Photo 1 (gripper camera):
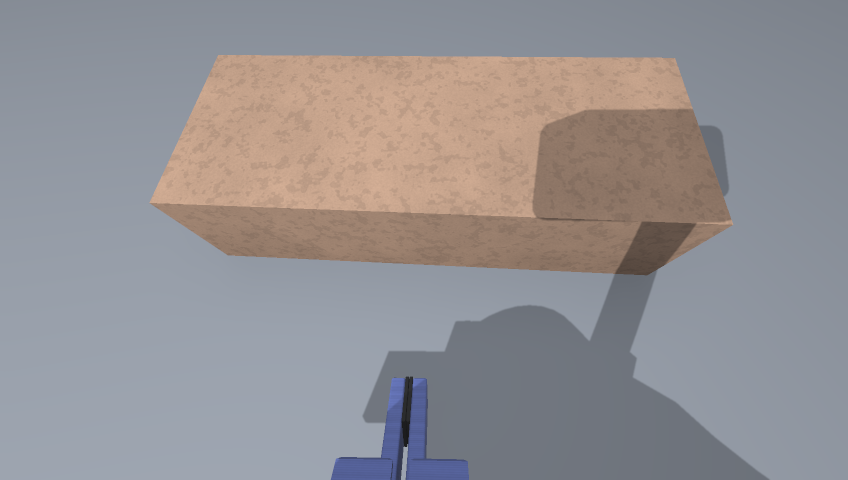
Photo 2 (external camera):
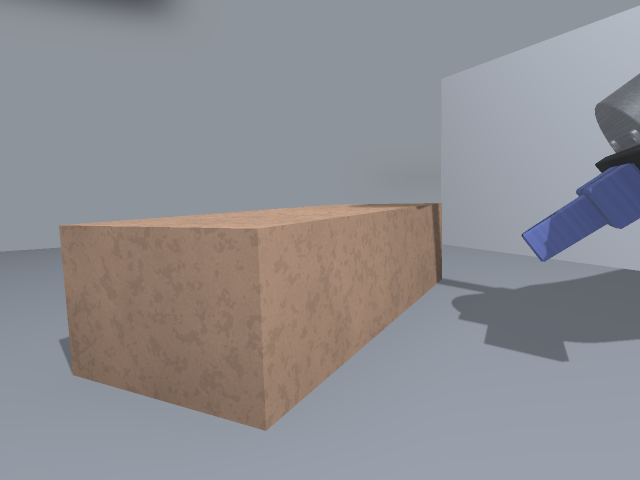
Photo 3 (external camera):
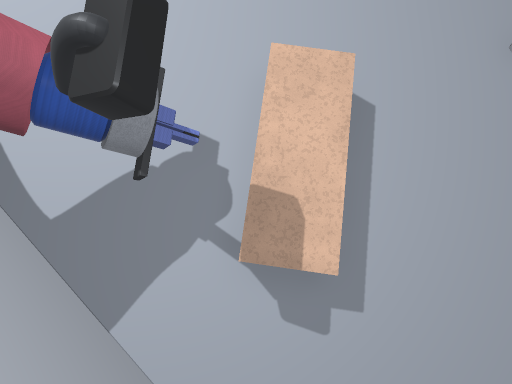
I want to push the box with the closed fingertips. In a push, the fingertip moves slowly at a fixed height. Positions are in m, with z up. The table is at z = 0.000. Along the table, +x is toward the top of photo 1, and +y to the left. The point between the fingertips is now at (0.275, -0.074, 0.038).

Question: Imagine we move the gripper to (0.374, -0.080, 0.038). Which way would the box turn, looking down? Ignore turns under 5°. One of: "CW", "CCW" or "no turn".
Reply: no turn

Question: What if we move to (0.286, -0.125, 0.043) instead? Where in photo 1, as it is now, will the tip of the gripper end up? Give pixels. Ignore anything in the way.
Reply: (562, 354)

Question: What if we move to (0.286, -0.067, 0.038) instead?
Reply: (392, 355)

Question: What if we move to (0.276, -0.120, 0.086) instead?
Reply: (619, 381)

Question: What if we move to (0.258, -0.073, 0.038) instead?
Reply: (405, 448)

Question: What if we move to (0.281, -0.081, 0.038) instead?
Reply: (431, 372)

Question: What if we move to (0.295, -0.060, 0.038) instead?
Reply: (372, 329)
